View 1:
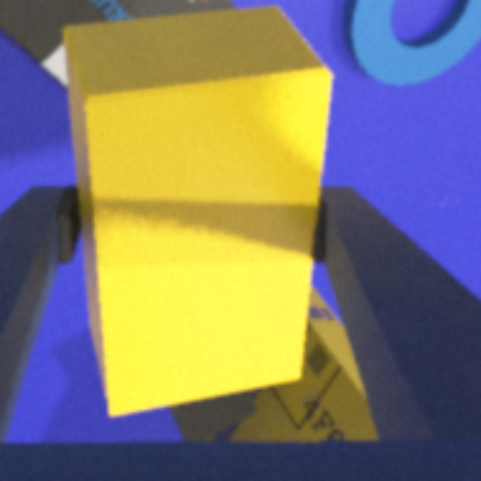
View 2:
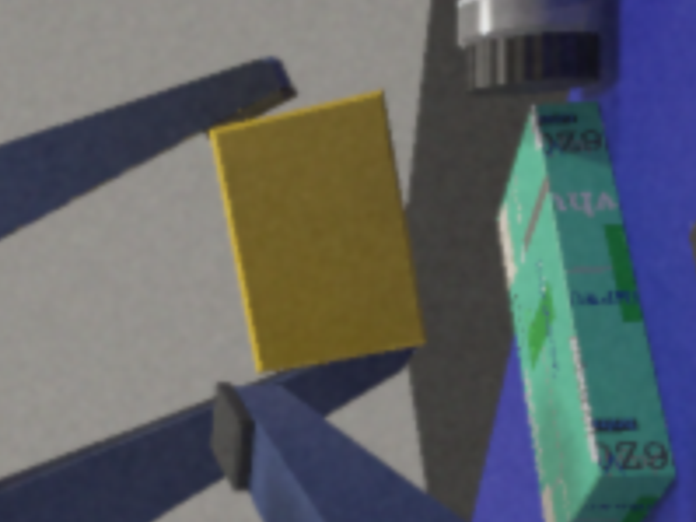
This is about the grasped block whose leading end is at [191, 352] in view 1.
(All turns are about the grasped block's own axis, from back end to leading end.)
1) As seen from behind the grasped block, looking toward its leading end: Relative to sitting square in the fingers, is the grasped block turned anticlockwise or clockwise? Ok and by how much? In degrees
Anticlockwise, 14°
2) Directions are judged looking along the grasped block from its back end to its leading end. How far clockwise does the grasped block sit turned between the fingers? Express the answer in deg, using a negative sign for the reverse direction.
-14
